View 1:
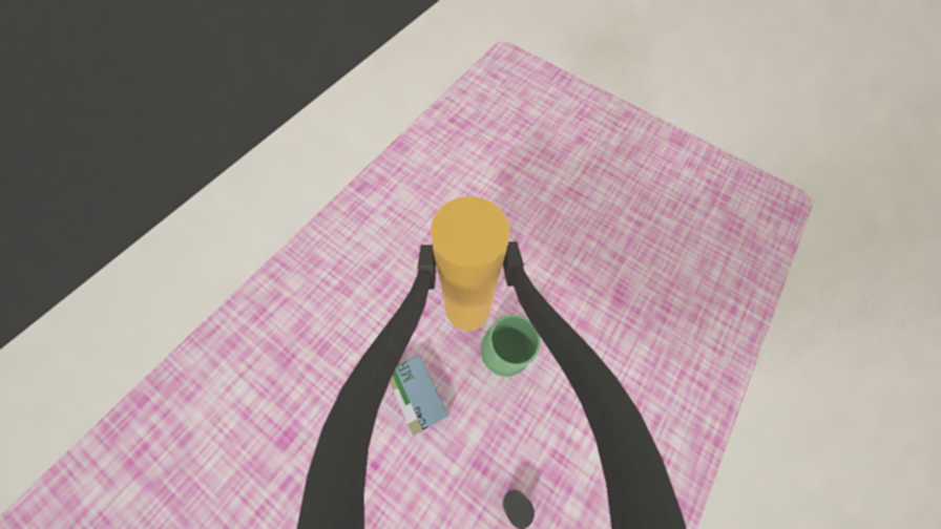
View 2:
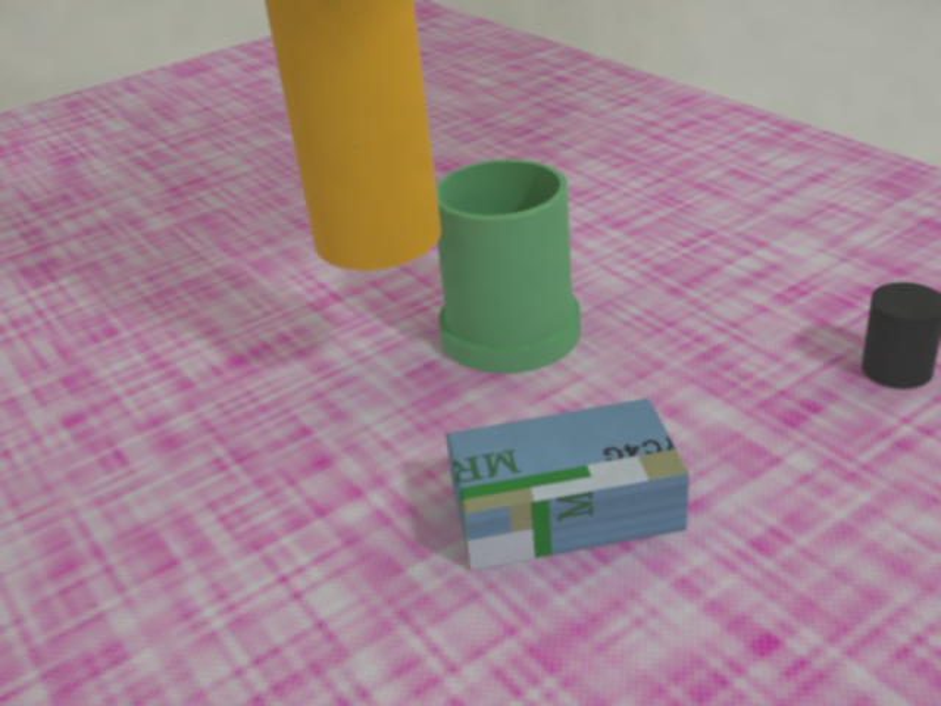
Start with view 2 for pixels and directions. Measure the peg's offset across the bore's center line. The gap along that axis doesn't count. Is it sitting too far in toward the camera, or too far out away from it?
Too far in toward the camera
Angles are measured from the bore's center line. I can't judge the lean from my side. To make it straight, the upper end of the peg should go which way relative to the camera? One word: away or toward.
away
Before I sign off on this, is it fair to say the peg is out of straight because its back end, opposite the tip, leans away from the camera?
No
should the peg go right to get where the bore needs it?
yes
